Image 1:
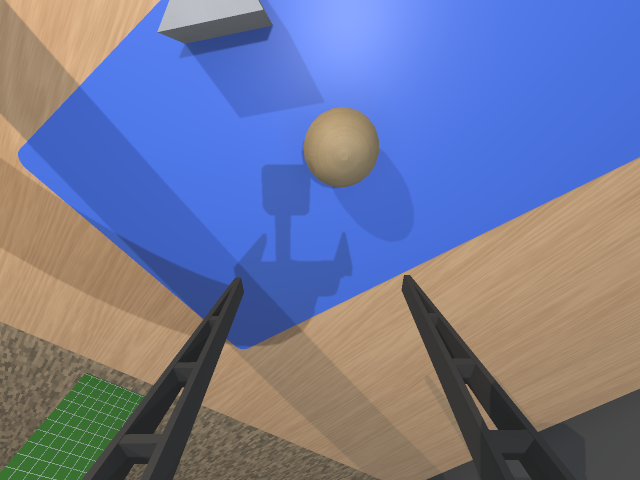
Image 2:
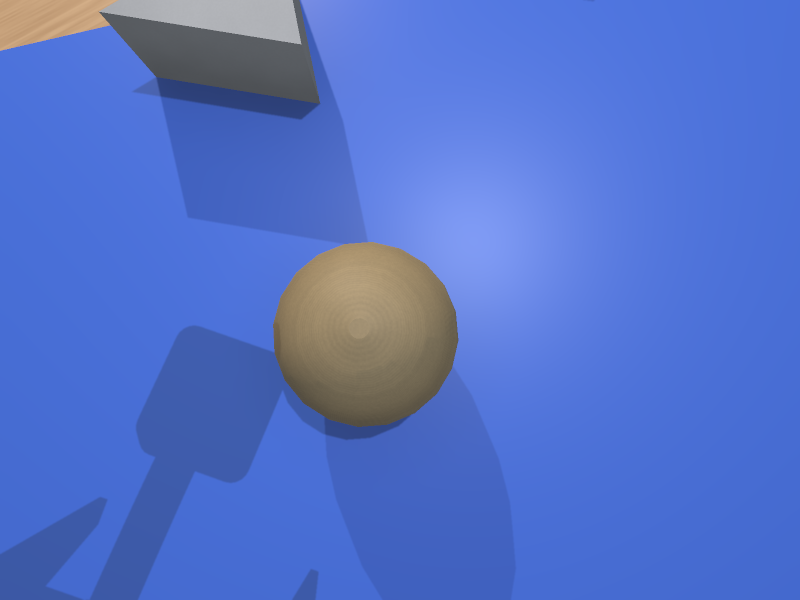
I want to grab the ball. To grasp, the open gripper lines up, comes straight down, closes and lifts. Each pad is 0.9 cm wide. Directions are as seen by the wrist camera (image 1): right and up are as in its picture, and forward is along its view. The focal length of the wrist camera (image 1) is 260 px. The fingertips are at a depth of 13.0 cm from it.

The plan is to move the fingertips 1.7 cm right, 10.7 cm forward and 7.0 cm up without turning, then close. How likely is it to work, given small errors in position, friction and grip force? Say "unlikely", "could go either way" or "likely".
unlikely

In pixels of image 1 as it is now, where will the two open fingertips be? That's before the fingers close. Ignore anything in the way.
[296, 188] and [384, 186]

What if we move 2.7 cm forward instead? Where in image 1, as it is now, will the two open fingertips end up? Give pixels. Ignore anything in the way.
[255, 277] and [388, 275]

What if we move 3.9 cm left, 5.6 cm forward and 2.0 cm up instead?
[211, 243] and [323, 241]

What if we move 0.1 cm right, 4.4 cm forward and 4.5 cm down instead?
[263, 341] and [383, 339]

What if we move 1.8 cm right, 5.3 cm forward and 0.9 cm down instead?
[290, 285] and [403, 283]

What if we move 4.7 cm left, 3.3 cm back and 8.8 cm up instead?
[91, 66] and [304, 61]

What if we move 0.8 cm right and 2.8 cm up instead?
[259, 229] and [419, 227]

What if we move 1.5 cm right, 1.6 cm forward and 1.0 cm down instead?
[277, 297] and [419, 295]

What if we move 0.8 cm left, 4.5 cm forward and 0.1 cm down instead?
[250, 274] and [369, 272]
